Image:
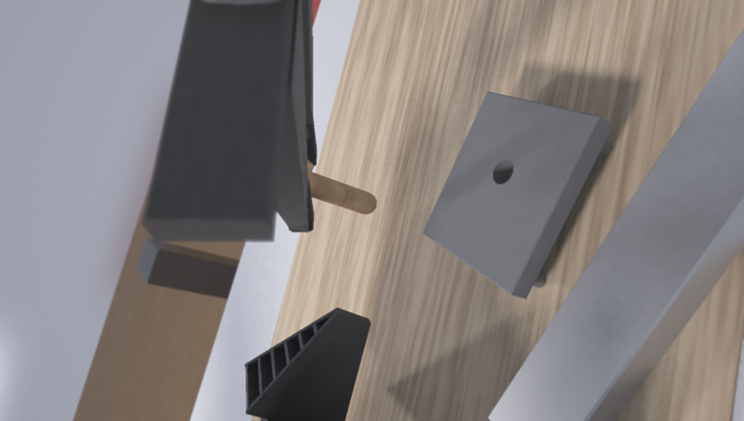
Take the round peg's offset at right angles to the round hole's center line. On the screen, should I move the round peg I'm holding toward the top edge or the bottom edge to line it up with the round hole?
top
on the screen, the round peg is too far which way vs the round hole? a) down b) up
a
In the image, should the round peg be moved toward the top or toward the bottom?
Top
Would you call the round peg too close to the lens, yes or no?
No
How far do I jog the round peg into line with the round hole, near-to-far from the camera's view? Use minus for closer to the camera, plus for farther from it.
-38 mm
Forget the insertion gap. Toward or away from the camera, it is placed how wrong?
Too far away from the camera
